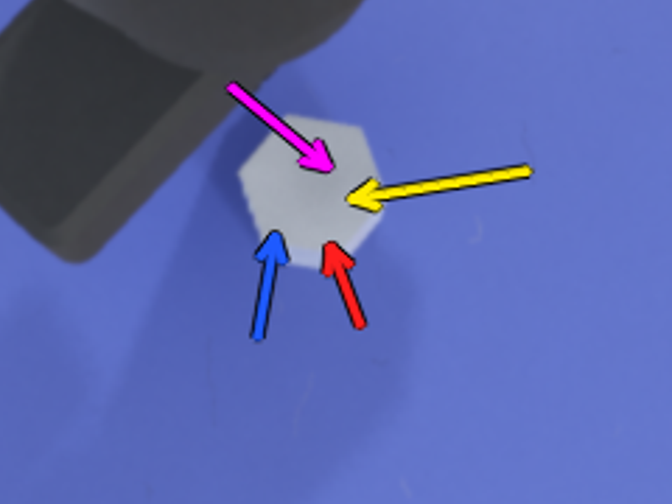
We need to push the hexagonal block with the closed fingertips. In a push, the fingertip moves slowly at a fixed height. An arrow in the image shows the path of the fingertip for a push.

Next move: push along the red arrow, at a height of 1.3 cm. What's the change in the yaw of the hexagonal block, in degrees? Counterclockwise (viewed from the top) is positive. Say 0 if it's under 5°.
0
